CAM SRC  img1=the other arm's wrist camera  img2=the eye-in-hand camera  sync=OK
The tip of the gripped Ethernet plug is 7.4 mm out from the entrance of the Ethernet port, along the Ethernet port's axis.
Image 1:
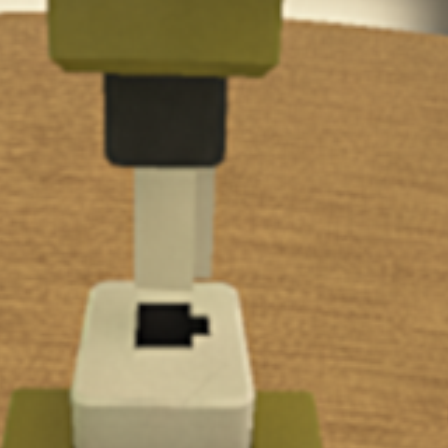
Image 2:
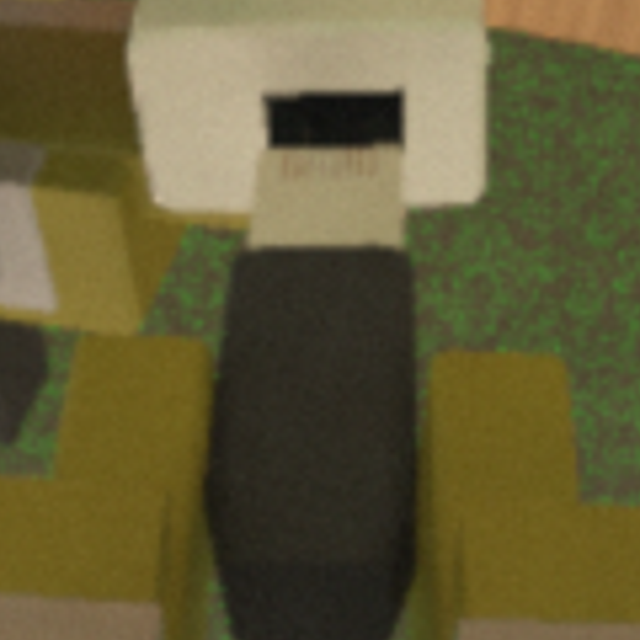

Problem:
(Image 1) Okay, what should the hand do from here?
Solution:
It's lined up and straight, so guide it straight in.
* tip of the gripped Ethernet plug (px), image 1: (164, 270)
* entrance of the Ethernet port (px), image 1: (163, 324)
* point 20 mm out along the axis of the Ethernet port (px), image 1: (165, 170)
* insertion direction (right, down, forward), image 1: [-0.01, 0.82, 0.58]
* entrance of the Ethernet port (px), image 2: (335, 124)
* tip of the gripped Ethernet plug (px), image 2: (332, 178)
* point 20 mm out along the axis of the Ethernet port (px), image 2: (327, 283)
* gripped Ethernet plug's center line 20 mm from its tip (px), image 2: (322, 352)
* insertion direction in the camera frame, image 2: [0.03, -0.73, 0.68]
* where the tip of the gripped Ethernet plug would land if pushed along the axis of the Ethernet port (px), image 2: (334, 124)
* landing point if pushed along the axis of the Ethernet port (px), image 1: (163, 324)
